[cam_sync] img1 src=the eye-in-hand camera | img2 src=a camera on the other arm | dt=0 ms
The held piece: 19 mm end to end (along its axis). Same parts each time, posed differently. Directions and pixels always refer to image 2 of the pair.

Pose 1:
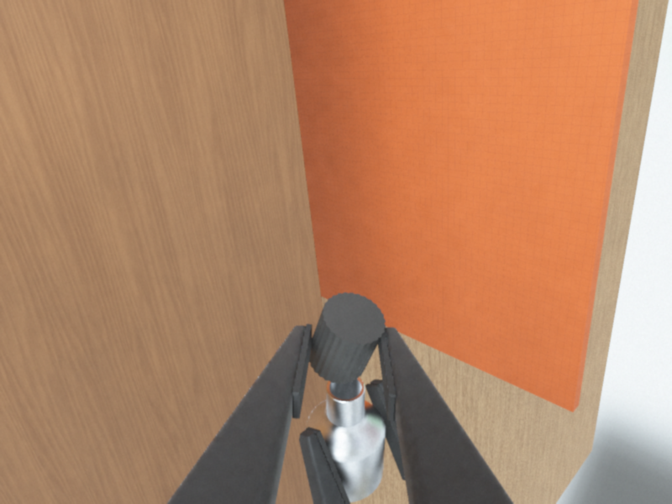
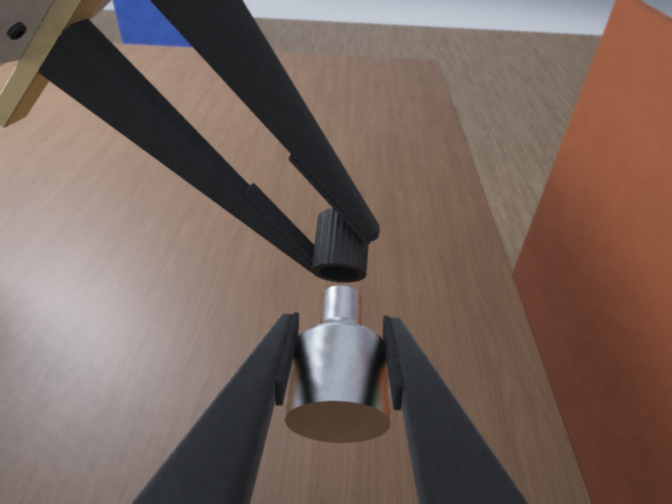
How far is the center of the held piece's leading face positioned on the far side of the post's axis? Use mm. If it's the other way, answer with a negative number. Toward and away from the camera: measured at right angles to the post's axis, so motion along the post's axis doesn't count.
+2.5
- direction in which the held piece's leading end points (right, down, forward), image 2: [-0.09, 0.92, -0.39]
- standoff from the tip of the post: 11.2 mm

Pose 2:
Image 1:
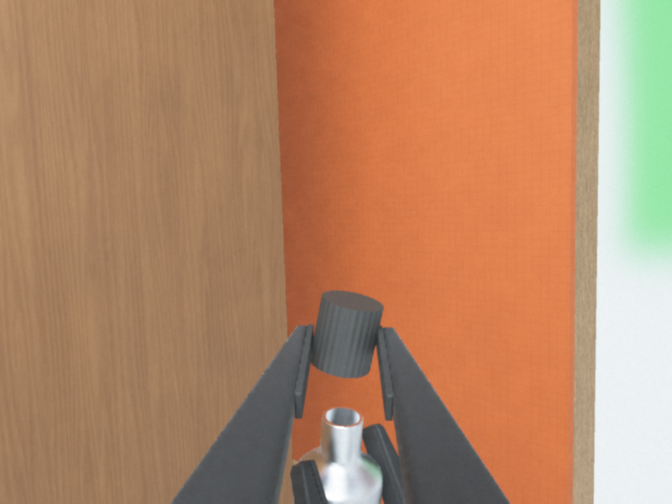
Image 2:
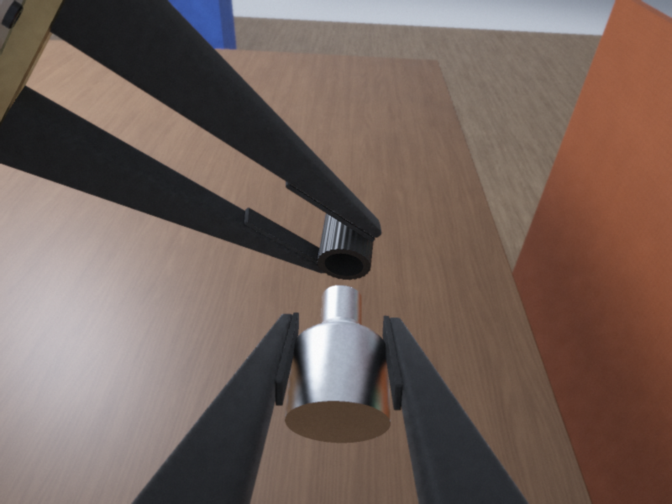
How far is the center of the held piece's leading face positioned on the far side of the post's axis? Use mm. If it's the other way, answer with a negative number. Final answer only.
+2.9
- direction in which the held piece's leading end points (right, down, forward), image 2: [-0.12, 0.80, -0.59]
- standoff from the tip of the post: 15.1 mm

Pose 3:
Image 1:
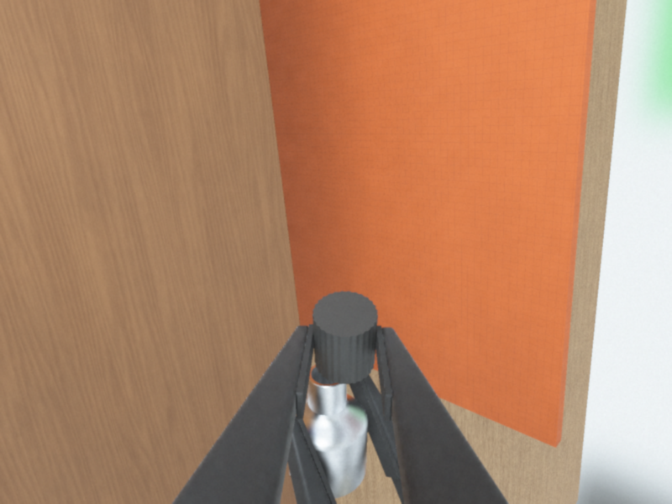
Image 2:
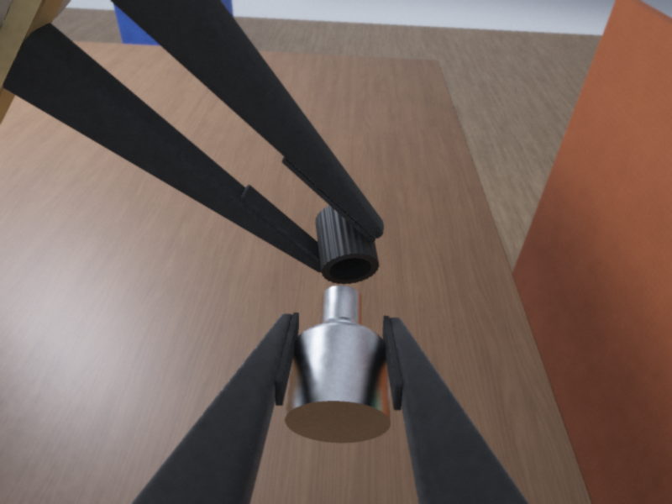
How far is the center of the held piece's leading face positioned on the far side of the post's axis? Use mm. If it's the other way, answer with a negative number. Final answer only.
-5.1
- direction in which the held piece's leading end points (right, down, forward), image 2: [0.12, 0.83, -0.54]
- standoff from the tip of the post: 6.7 mm
